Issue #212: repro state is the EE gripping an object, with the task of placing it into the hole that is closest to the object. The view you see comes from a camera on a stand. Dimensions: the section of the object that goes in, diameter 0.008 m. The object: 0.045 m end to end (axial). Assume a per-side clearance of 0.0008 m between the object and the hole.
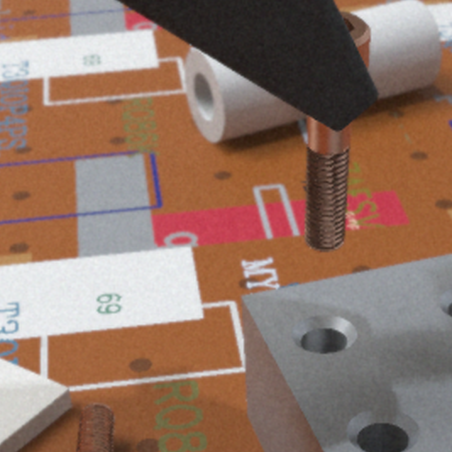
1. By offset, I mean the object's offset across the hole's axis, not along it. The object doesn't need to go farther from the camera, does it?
Yes, it does.
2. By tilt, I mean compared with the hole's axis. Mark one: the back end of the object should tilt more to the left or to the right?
left
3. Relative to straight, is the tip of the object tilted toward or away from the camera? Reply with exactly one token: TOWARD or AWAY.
AWAY
